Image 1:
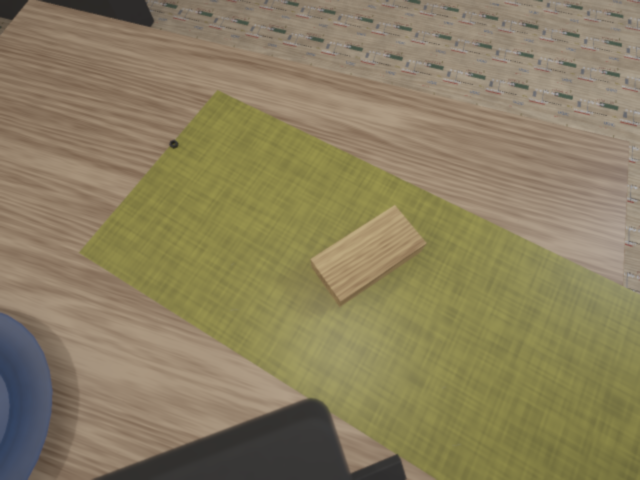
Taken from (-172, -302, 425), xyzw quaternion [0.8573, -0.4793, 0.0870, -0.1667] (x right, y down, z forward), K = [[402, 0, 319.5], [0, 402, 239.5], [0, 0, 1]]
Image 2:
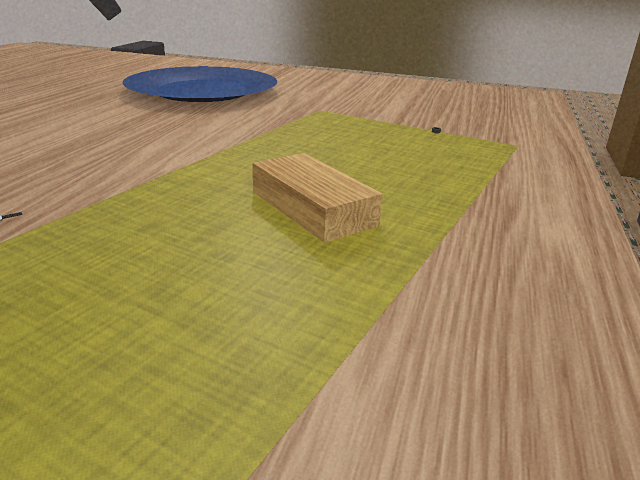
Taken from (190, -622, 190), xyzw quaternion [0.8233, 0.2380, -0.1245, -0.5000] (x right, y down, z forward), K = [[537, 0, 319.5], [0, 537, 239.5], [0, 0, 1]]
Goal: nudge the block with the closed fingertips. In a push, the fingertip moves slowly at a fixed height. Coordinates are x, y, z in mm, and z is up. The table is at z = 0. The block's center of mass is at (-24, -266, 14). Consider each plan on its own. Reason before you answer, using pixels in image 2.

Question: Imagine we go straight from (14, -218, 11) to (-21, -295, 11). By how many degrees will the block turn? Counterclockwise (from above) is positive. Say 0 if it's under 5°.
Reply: Center of mass: (313, 193)
Path: (379, 188) to (297, 208)
Looking along the push, its line passes 15 mm left of the center of mass.
Pushing on the left turns it clockwise.
Answer: -49

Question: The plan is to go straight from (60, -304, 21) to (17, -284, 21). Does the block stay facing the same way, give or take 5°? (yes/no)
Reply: Center of mass: (313, 193)
Path: (387, 227) to (346, 204)
The line of the push goes through the center of mass.
That leaves almost no lever to turn it.
Answer: yes

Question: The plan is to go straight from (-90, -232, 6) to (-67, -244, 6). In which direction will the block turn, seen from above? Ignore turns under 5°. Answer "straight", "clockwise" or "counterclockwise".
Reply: Center of mass: (313, 193)
Path: (272, 173) to (286, 182)
Looking along the push, its line passes 1 mm left of the center of mass.
That leaves almost no lever to turn it.
Answer: straight
